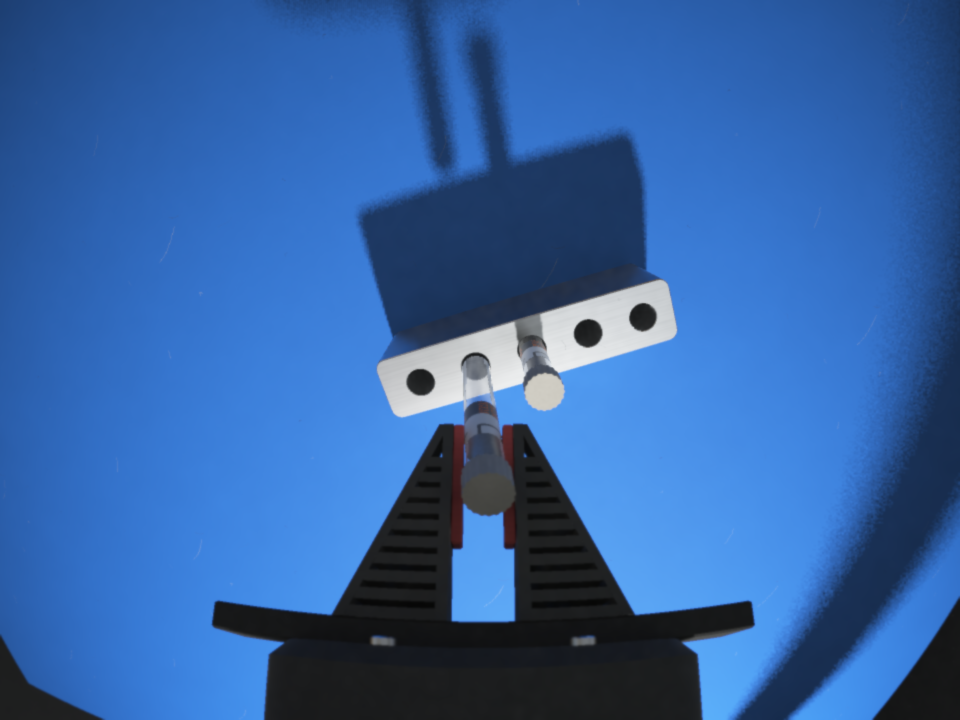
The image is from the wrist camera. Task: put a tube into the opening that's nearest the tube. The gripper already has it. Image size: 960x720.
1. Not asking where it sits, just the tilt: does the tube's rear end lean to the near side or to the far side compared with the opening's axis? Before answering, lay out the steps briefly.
If it were straight, the tube would be seen about 19° from end-on
It's seen about 21° from end-on
Its rear end leans 21 - 19 = 2° to the far side, so its leading end points to the near side
Answer: far side
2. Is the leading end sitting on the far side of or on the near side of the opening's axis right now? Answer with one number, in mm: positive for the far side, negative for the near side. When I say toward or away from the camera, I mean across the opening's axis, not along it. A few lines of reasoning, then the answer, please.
Leading end at (475, 367), opening at (475, 366)
Gap along the axis ≈ 10.3 mm
Pushed straight in, it lands at (476, 357)
Its miss has a component of 8.5 px to the near side
Scale that way ≈ 2.84 px/mm
Offset = 8.5 / 2.84 = 3.0 mm
Answer: -3.0
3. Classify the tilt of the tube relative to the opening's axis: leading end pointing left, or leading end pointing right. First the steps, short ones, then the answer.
Leading end at (475, 367)
50 mm back along its center line: (483, 446)
If it were straight, that would be at (472, 438)
The difference has a component of 11.2 px right
At about 4.38 px/mm, that's 11.2 / 4.38 = 2.6 mm
Its rear end leans asin(2.6 / 50) = 3° that way, so its leading end points left
Answer: left
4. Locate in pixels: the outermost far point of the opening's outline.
(475, 379)
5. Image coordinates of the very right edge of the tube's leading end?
(488, 368)
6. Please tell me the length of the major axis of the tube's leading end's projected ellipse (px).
24
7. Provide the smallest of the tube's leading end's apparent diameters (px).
23
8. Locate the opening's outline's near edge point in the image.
(476, 352)
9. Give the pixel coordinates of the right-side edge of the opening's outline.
(489, 366)
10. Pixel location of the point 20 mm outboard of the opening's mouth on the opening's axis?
(474, 387)
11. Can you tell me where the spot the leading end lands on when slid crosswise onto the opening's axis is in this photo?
(475, 376)
